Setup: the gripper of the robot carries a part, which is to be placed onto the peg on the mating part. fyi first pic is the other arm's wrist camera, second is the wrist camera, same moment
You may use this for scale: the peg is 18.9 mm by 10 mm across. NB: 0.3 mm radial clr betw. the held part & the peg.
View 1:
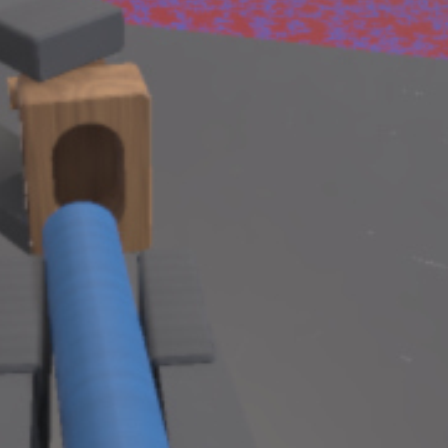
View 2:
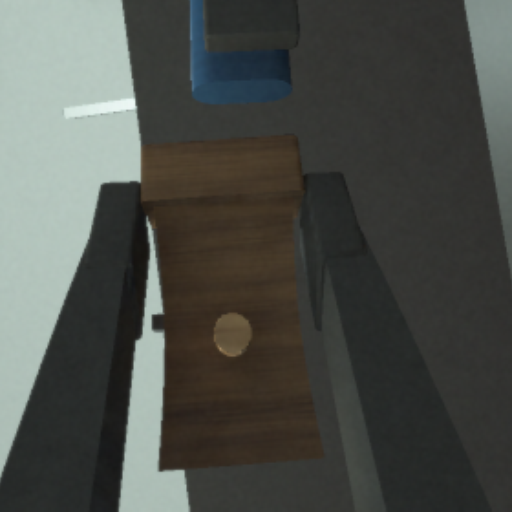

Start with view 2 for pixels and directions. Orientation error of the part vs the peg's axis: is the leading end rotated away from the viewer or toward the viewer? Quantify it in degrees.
1 deg away
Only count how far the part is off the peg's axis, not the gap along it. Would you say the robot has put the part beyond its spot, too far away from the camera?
Yes
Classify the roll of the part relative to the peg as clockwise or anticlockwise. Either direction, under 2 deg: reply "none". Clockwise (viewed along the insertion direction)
none
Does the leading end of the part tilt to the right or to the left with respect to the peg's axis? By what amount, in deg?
1 deg left
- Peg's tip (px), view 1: (81, 260)
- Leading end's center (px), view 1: (89, 181)
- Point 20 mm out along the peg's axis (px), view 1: (67, 179)
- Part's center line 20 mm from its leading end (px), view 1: (74, 118)
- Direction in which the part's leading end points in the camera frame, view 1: [0.15, 0.45, -0.88]
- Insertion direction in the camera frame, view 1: [0.14, 0.47, -0.87]
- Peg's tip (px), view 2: (242, 92)
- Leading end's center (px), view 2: (220, 157)
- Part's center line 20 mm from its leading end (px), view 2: (227, 269)
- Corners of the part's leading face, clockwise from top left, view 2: (139, 144), (298, 133), (290, 168), (151, 178)
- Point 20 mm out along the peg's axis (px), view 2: (248, 195)
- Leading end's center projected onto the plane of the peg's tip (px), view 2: (217, 99)
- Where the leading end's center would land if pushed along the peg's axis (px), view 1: (99, 230)
